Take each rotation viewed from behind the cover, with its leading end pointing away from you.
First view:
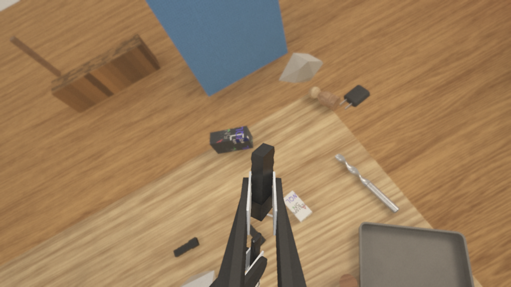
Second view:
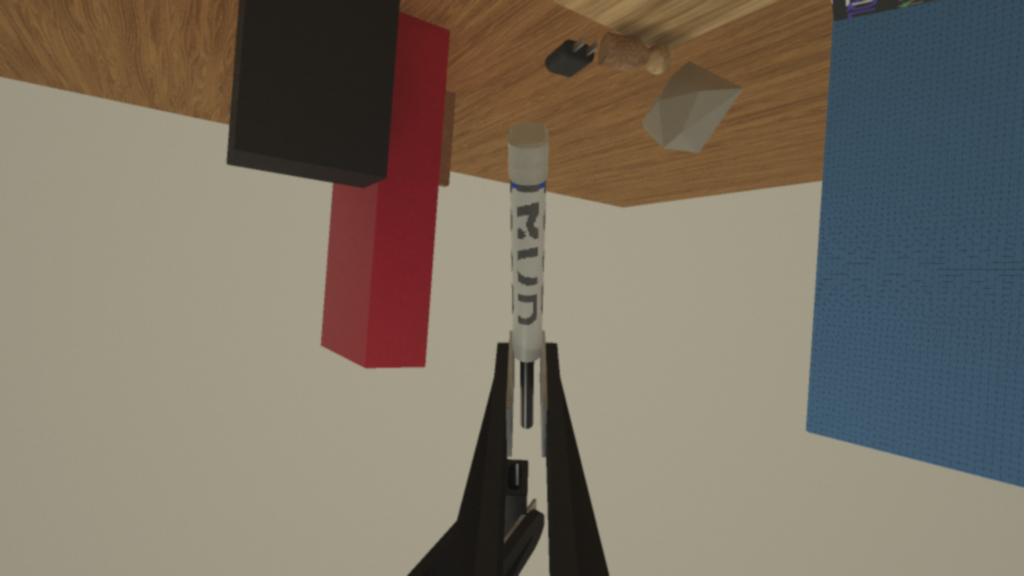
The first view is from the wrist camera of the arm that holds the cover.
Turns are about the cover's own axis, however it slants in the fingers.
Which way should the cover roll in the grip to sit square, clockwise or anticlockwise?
Anticlockwise
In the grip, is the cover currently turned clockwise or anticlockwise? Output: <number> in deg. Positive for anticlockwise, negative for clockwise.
-30
